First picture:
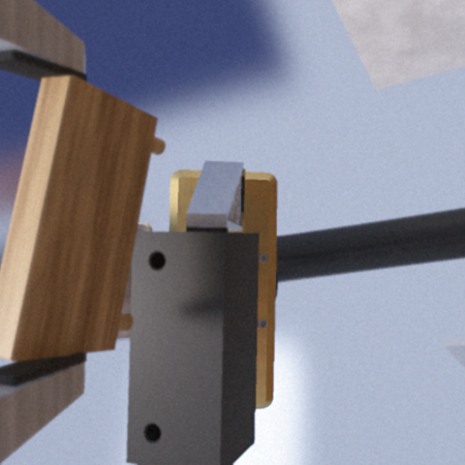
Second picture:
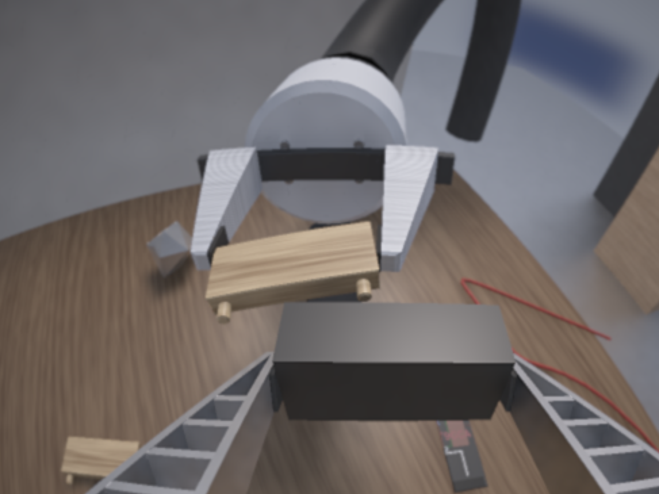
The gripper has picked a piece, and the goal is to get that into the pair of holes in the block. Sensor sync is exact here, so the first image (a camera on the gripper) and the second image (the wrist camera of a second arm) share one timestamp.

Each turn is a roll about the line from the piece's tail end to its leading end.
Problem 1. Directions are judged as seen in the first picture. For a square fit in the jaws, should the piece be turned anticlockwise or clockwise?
anticlockwise

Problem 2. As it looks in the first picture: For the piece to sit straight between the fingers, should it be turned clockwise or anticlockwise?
anticlockwise

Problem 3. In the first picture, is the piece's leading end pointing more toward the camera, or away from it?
away
